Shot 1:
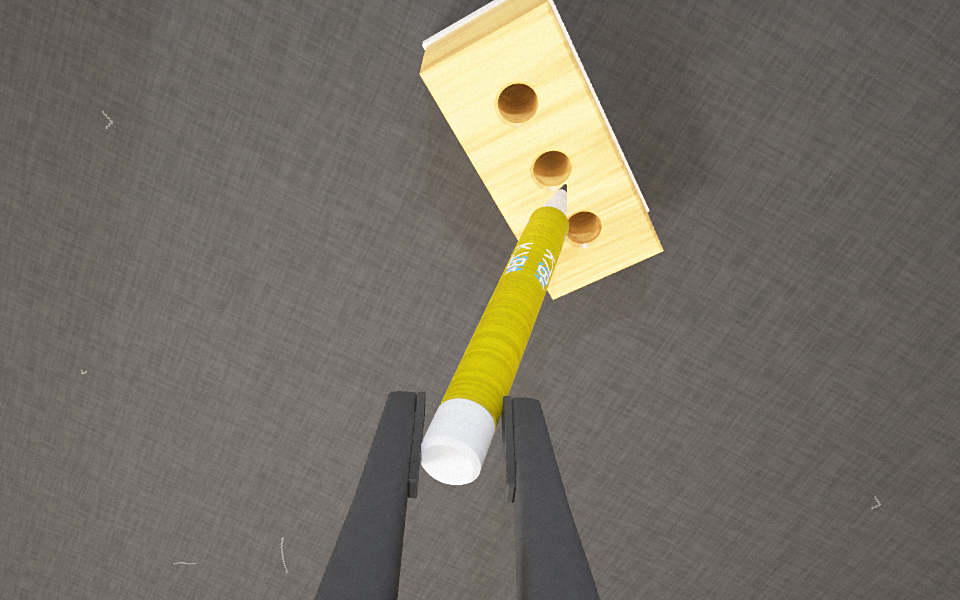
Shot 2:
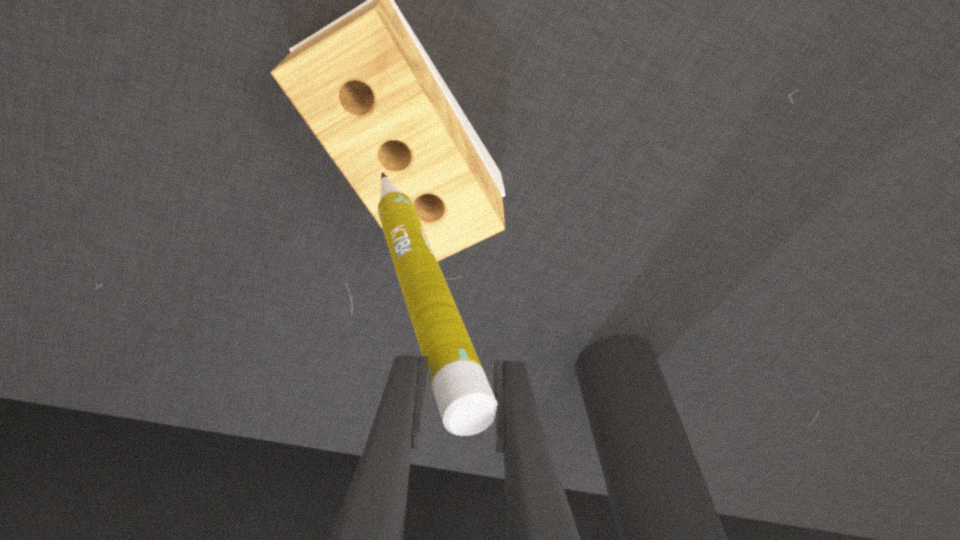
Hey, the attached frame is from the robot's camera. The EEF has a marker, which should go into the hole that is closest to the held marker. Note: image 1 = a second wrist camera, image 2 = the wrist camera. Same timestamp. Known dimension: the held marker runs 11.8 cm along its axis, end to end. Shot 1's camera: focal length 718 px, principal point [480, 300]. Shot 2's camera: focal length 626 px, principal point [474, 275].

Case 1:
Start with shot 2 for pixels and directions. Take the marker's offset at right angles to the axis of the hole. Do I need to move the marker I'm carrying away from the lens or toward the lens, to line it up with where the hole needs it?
I need to move it toward the lens.

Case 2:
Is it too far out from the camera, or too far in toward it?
Too far out from the camera, 2 mm.

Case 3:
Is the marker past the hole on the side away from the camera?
Yes

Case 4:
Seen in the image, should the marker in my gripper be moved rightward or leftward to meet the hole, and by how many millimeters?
Rightward, 2 mm

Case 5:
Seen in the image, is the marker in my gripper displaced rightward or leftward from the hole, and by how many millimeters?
Leftward, 2 mm

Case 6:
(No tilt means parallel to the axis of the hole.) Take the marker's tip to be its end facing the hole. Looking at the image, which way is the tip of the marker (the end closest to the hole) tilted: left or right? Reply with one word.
left
